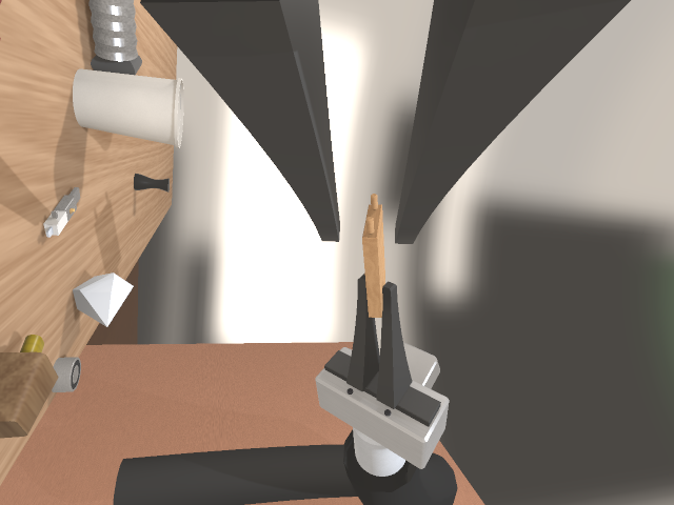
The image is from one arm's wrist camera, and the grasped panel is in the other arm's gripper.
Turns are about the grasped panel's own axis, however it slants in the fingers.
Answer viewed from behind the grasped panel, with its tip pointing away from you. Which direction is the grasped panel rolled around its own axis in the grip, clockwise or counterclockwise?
clockwise

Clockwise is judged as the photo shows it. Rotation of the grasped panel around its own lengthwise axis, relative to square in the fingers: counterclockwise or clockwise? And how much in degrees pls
counterclockwise, 26°
